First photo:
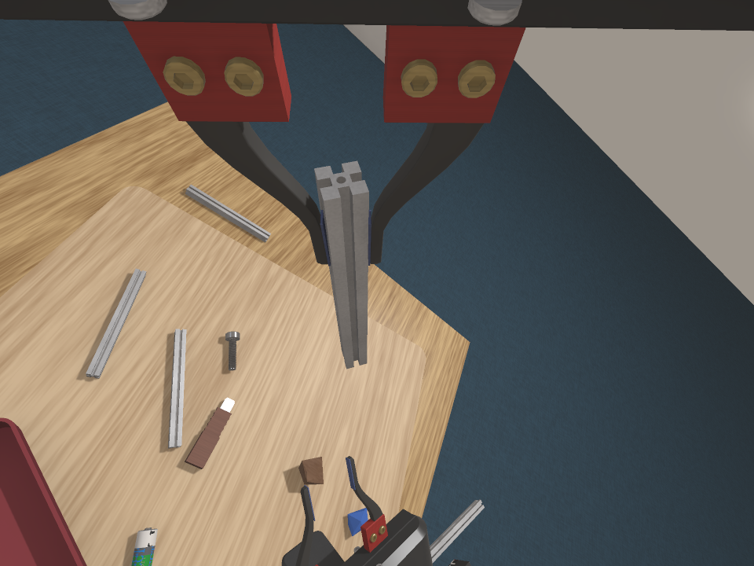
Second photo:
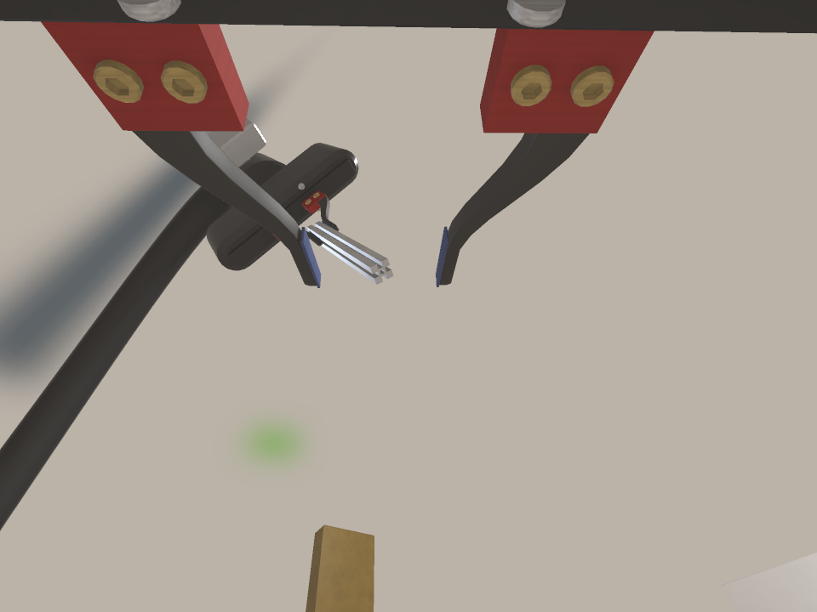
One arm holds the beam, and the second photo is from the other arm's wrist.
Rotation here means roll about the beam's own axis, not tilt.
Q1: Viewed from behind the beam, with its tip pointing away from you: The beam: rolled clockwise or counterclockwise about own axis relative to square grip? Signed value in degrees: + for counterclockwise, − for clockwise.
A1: 15
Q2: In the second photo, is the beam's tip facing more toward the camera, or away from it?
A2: toward
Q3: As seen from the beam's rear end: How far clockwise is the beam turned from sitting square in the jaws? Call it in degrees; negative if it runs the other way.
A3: -15
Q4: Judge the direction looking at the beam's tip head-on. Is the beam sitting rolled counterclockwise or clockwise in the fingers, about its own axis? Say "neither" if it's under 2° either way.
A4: clockwise
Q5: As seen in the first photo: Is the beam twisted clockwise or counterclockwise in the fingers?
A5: counterclockwise
